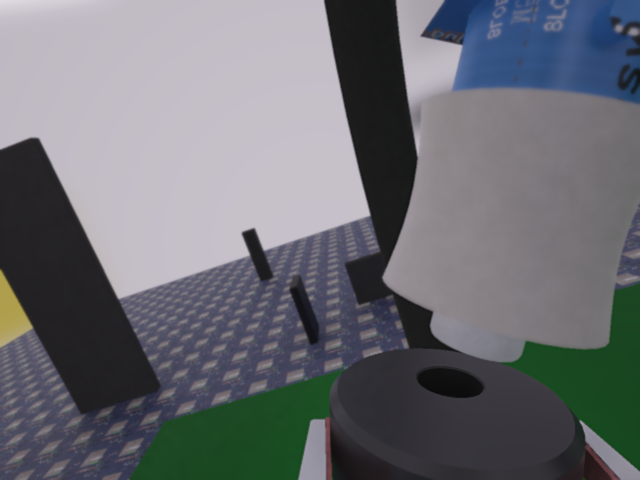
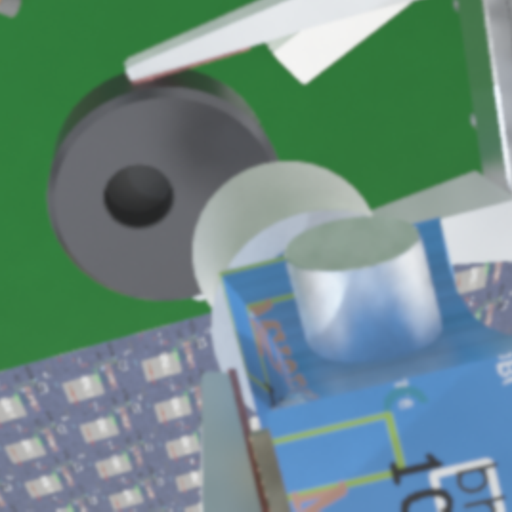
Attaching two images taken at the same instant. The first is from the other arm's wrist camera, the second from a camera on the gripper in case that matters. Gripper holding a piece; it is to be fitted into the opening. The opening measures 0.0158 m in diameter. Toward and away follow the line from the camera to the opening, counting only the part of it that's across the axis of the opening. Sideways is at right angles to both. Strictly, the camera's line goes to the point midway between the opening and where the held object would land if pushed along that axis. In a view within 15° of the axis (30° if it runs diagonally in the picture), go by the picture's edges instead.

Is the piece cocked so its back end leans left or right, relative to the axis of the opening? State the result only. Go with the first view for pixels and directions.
right
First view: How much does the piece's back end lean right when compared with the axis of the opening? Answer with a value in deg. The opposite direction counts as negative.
11
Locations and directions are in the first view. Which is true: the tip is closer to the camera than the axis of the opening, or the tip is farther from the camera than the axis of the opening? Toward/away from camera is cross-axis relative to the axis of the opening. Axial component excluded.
closer
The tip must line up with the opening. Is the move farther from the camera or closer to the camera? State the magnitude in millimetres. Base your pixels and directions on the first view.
27.0 mm farther
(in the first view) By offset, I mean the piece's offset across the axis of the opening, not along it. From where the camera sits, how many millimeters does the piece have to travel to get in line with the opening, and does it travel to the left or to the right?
4.2 mm, to the left
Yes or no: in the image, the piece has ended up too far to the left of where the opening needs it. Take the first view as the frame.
No
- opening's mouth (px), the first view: (449, 380)
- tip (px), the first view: (473, 341)
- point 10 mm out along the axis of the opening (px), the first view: (451, 342)
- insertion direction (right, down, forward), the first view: [0.00, 0.99, 0.12]
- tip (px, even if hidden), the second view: (277, 238)
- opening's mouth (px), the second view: (138, 197)
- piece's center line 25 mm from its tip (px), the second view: (308, 289)
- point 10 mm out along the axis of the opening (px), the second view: (140, 219)
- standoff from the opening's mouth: 21.0 mm
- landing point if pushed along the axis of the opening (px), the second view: (257, 191)
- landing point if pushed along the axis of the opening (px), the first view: (467, 451)
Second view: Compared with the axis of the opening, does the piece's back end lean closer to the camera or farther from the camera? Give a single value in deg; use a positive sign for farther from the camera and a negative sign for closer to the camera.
-11
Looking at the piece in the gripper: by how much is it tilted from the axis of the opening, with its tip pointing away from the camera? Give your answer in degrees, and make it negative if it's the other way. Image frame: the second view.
11
